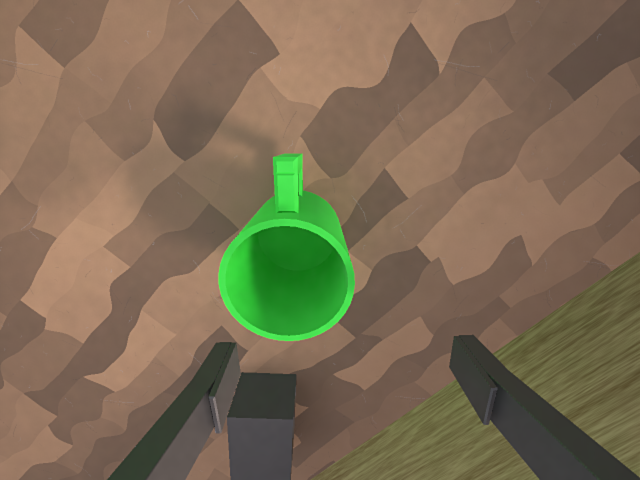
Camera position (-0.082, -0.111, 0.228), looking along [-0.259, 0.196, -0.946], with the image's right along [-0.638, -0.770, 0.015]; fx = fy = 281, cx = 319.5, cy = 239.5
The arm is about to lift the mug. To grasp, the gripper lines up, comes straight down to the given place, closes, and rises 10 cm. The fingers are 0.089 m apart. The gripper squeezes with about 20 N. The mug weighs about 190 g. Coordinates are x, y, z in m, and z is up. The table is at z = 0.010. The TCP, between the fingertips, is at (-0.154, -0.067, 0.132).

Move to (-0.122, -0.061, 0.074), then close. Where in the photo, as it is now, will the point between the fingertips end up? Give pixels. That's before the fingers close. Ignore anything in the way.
(293, 255)

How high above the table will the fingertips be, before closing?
0.064 m

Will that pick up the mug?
Yes.
